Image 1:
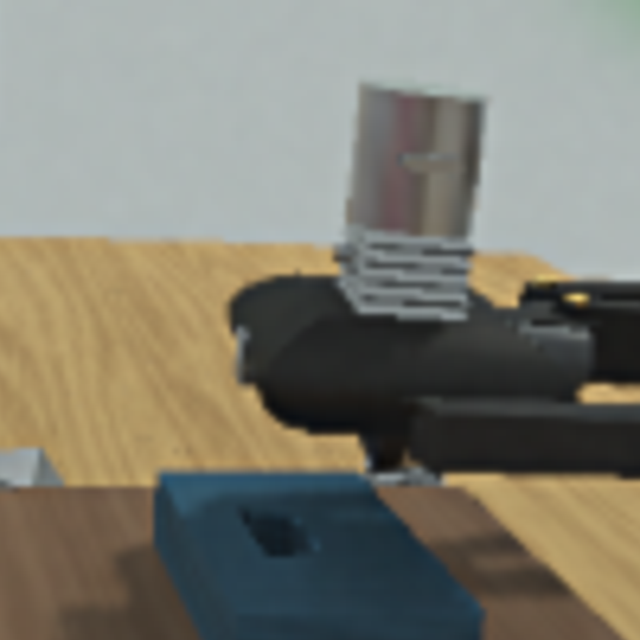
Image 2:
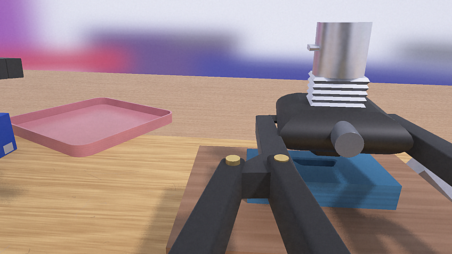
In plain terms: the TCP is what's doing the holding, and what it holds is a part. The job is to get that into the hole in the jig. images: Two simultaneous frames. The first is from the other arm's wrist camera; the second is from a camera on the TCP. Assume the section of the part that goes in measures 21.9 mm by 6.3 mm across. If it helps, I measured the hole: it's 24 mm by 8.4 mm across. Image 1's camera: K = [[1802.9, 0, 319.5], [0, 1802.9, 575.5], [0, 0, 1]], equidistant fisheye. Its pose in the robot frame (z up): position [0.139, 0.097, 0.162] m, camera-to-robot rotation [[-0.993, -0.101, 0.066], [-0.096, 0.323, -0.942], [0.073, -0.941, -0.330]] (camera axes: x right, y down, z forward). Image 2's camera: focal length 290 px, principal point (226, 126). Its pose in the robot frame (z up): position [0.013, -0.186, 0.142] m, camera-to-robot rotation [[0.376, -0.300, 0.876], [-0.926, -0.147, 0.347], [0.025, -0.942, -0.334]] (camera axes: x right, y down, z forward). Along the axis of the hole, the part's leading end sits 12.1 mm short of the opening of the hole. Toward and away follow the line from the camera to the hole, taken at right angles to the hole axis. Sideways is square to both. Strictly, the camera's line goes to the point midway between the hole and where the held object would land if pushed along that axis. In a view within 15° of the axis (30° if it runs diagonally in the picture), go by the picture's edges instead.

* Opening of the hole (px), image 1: (279, 531)
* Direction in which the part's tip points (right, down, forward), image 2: [0.01, 0.94, 0.35]

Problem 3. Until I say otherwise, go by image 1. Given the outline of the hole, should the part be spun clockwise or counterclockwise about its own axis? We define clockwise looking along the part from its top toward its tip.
Counterclockwise

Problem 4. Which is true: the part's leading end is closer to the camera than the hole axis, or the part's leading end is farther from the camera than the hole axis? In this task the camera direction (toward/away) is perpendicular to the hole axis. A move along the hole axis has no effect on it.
Farther
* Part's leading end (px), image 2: (327, 154)
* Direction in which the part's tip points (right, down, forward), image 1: [-0.10, 0.93, 0.35]
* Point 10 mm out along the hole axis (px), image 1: (283, 471)
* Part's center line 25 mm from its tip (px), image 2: (333, 104)
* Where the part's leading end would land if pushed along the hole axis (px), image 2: (323, 176)

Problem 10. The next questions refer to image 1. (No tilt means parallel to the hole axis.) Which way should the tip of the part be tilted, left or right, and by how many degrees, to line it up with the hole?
Right, 2 degrees

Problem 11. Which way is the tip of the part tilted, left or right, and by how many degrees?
Left, 2 degrees
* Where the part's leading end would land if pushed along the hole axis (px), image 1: (374, 530)
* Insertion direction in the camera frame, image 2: [-0.02, 0.94, 0.33]
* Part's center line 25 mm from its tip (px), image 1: (398, 309)

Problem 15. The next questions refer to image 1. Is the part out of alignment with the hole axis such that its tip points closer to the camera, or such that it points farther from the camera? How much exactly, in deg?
1 deg farther
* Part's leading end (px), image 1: (380, 459)
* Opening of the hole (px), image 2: (315, 161)
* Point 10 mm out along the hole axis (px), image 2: (317, 145)

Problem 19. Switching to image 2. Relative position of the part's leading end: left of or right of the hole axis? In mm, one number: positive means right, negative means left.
5.1

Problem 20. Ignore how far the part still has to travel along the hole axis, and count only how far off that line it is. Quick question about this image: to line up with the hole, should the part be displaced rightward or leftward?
It should be displaced leftward.

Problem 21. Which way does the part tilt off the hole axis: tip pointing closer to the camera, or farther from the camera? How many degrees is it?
2 deg farther
